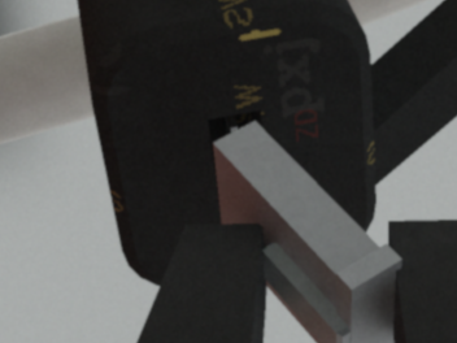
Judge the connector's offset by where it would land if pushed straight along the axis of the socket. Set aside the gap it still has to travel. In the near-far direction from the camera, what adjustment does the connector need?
Move it farther from the camera.

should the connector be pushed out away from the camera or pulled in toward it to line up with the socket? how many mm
pushed out away from the camera, 5.0 mm

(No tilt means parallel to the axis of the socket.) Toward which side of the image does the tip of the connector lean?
Left

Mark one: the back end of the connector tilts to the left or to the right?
right

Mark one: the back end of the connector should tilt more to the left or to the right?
left

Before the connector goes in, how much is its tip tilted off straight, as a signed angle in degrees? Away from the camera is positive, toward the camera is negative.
-14°

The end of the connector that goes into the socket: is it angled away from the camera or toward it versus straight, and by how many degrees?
Toward the camera, 14°

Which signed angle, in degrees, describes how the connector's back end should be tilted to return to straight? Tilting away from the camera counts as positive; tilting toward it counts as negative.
-14°

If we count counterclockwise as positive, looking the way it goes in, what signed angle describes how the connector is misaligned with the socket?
2°

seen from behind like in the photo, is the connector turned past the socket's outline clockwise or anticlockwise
anticlockwise
